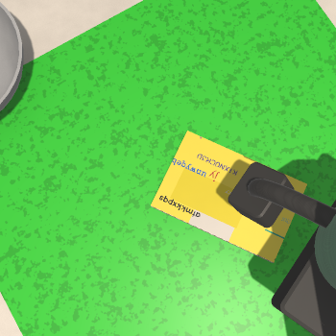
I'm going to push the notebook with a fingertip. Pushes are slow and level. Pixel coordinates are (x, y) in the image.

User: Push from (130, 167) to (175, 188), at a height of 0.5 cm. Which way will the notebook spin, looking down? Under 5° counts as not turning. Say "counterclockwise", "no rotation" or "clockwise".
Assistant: no rotation
